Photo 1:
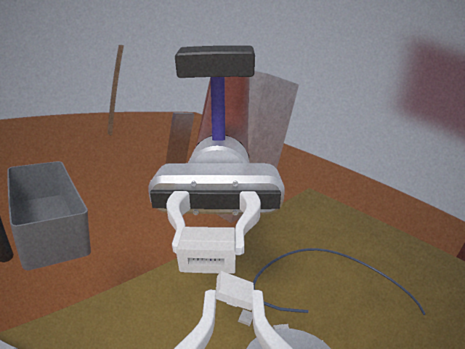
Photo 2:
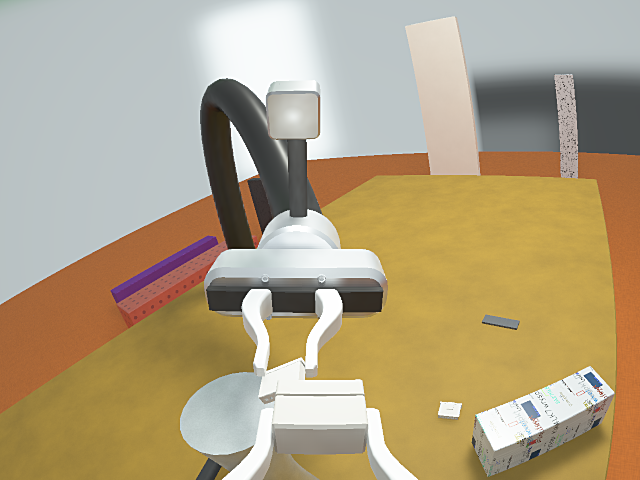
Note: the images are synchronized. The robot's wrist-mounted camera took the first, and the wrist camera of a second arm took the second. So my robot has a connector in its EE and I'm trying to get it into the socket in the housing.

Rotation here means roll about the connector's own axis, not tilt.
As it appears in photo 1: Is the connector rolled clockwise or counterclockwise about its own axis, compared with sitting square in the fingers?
Clockwise
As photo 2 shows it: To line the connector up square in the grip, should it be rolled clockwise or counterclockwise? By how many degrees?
Clockwise, 29°
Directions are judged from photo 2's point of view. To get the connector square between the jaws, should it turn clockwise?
Yes
